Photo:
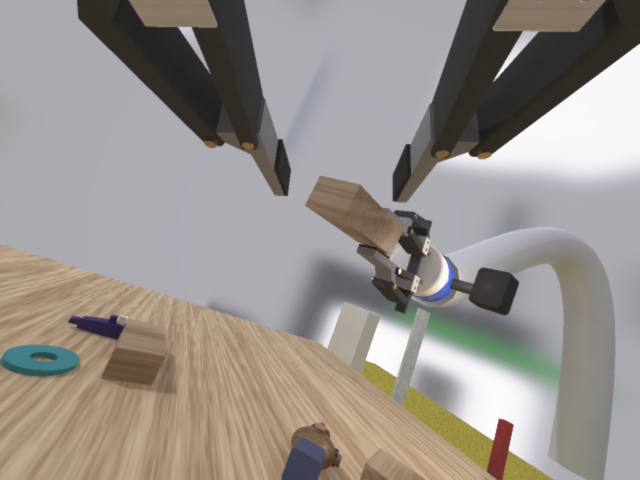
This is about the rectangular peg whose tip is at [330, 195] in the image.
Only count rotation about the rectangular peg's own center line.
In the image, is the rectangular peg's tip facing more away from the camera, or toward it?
toward

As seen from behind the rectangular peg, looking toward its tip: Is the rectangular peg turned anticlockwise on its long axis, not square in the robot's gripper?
yes
